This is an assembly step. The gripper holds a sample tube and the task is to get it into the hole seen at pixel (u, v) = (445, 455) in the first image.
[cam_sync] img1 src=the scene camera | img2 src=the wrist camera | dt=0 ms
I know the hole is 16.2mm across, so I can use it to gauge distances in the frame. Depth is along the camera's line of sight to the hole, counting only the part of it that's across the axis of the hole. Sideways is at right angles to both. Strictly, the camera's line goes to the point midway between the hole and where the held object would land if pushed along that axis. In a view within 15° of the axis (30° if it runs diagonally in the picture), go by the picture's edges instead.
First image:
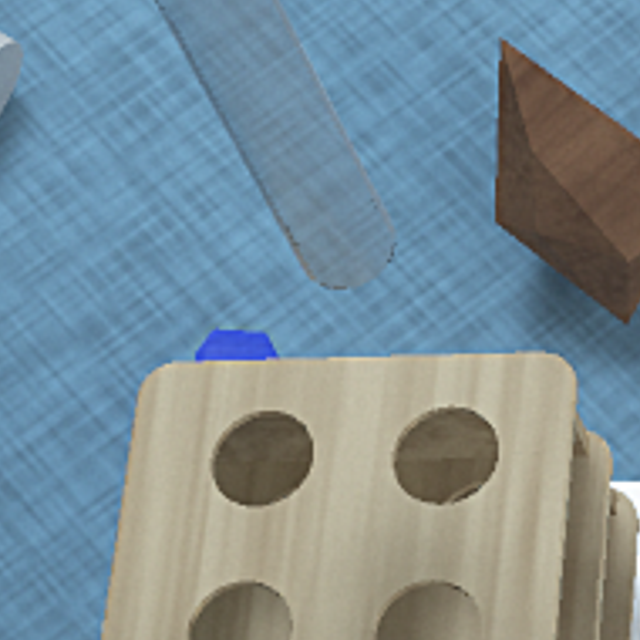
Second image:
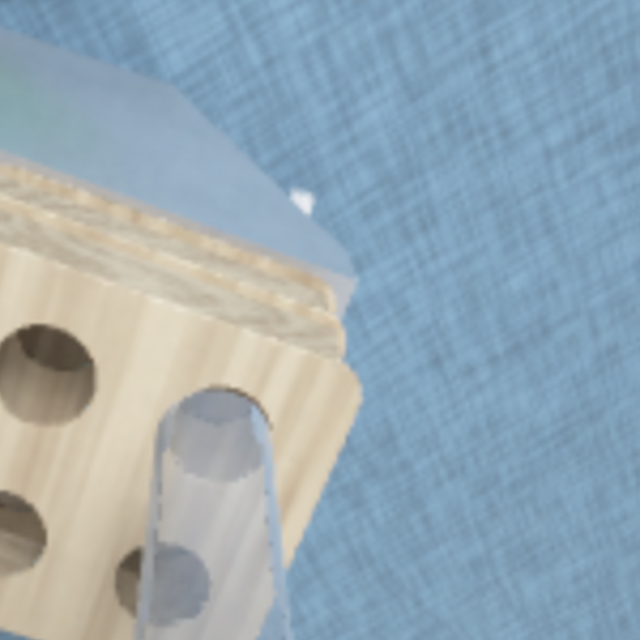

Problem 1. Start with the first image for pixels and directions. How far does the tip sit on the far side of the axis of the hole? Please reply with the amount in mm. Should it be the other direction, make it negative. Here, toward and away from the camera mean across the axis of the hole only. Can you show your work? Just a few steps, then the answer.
The first image: tip at [348, 248], hole at [445, 455]
The second image: tip at [213, 442], hole at [219, 436]
Let g be the gap along the axis, d the offset away from the first image's camera, and s the offset to the right in the first image
s ≈ 1.7 mm
In the first image it looks 32.1 mm out along the axis: 0.51 g + 0.86 d = 32.1
In the second image it looks 0.7 mm out along the axis: 0.38 g - 0.91 d - 0.15 s = 0.7
Solving: g = 38.0 mm, d = 14.8 mm
So: 14.8
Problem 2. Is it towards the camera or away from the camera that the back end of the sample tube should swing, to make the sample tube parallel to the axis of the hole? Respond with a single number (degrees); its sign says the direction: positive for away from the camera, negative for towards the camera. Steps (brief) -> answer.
Tip at [348, 248]
50 mm back along its center line: [249, 61]
If it were straight, that would be at [249, 61]
The difference has a component of 0.0 px away from the camera
At about 6.06 px/mm, that's 0.0 / 6.06 = 0.0 mm
Its back end leans asin(0.0 / 50) = 0° that way
So: 0
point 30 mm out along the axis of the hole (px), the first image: [394, 359]
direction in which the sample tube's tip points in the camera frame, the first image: [0.33, 0.51, 0.79]
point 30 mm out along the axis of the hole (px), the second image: [220, 523]
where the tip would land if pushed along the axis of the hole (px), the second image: [213, 341]
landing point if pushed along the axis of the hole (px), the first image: [414, 373]
